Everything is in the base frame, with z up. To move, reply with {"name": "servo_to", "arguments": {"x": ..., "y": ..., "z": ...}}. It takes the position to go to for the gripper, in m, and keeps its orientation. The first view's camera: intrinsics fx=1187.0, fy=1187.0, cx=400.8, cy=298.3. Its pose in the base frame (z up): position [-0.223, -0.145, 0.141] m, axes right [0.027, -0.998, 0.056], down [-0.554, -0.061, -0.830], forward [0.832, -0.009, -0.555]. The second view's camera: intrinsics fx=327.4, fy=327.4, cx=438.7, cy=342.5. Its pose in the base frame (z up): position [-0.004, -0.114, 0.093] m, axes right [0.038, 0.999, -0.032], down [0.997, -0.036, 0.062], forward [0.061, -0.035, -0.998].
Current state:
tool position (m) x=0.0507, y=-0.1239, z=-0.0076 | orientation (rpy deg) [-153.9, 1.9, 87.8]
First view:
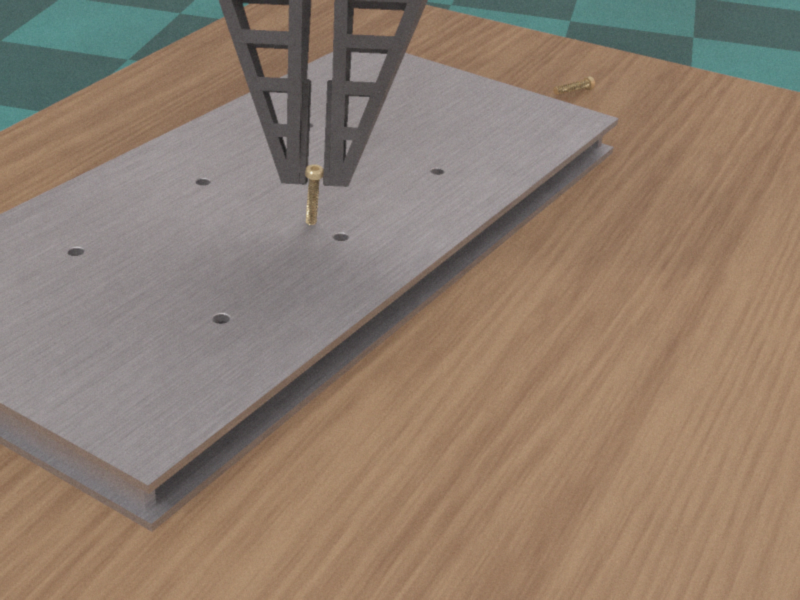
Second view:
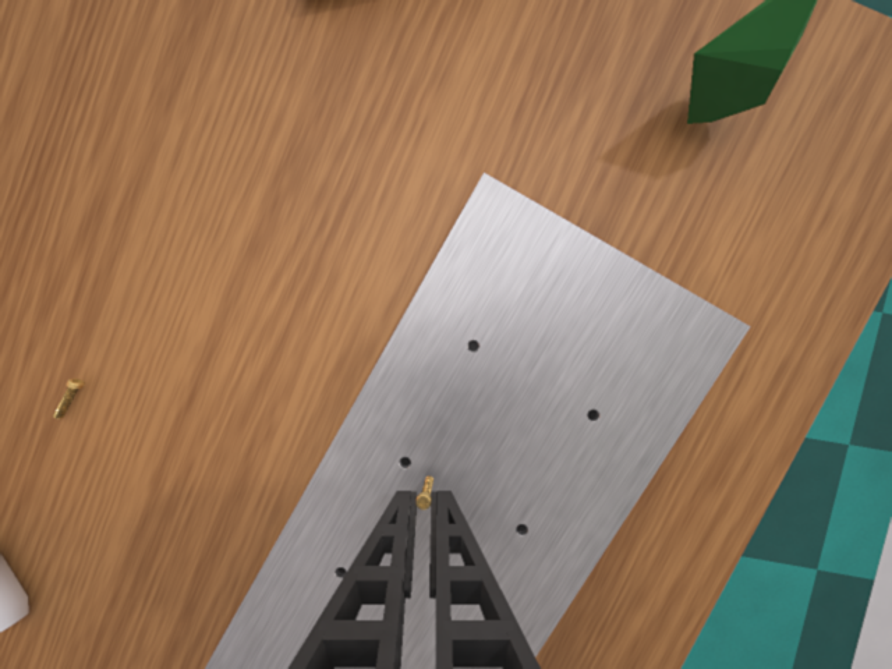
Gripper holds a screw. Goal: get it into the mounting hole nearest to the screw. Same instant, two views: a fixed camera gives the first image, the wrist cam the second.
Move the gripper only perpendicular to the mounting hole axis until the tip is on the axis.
{"name": "servo_to", "arguments": {"x": 0.0445, "y": -0.1323, "z": -0.0076}}
